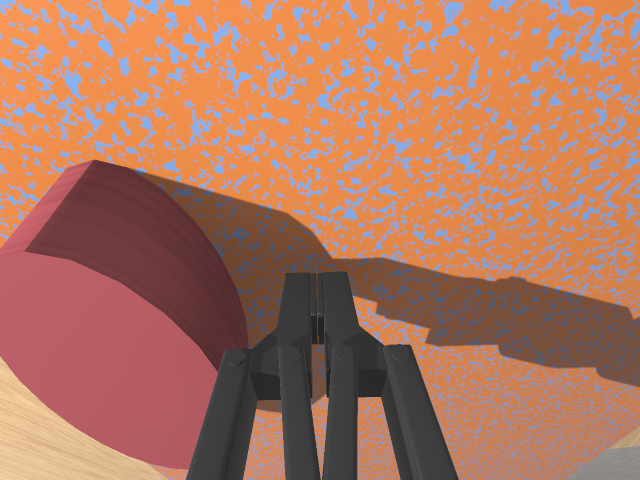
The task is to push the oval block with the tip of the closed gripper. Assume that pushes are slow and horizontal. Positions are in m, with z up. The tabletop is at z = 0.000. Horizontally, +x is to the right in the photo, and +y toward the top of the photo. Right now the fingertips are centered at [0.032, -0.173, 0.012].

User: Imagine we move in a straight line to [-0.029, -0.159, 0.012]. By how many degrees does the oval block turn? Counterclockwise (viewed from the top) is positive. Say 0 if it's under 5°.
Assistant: 32

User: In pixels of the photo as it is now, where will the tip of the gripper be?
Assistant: [127, 266]

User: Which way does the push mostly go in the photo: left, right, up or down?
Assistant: left

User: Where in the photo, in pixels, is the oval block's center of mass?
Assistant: [156, 358]
